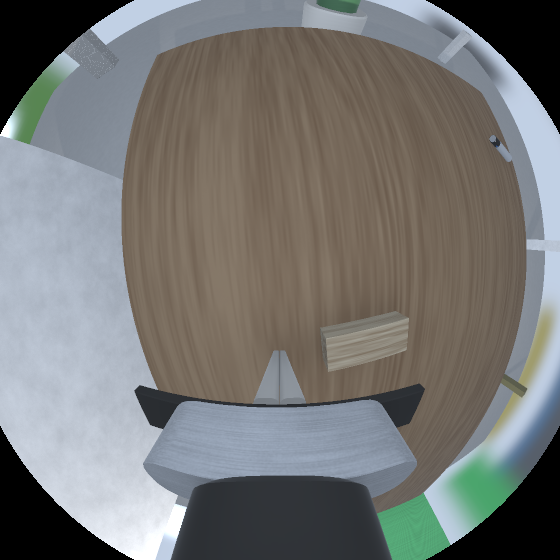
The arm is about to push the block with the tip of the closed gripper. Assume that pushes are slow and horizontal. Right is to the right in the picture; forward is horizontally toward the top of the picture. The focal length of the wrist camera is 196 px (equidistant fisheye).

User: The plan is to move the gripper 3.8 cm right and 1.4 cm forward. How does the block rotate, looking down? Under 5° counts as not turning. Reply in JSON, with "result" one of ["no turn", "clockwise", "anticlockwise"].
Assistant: {"result": "clockwise"}

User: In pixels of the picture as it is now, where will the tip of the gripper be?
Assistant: (335, 335)
